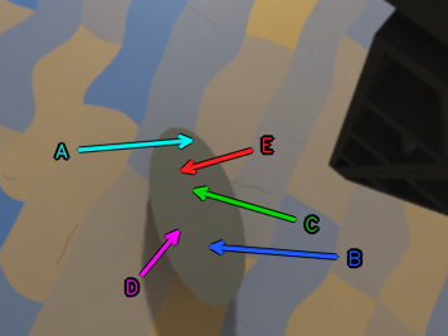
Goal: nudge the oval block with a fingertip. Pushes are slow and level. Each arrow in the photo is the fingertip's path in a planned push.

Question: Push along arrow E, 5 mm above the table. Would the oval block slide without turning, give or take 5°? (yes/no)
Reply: no

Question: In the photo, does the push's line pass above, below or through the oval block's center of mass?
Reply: Above it

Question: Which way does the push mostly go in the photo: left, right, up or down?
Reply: left

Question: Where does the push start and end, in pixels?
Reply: From [251, 150] to [183, 170]
